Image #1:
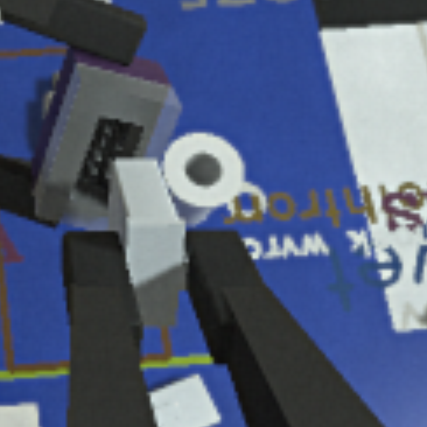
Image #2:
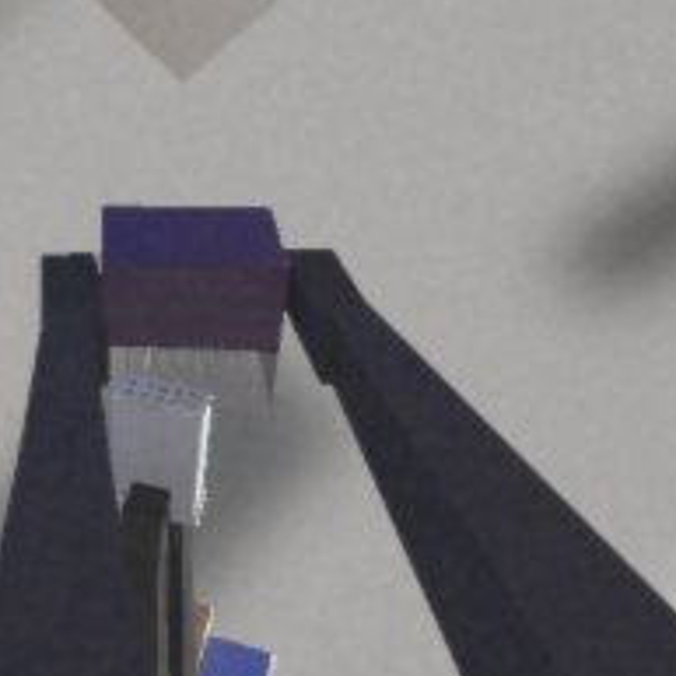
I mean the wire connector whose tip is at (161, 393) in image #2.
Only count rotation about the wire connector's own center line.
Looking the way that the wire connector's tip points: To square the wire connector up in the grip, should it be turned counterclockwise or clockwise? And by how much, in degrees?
0°
